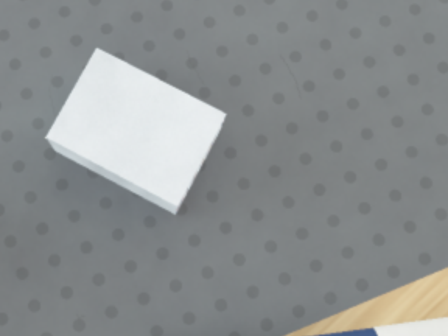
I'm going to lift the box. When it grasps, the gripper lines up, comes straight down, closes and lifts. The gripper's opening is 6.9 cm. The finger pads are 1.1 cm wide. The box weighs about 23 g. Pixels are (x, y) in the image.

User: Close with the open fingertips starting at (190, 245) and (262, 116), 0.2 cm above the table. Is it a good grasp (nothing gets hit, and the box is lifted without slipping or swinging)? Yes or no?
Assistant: No
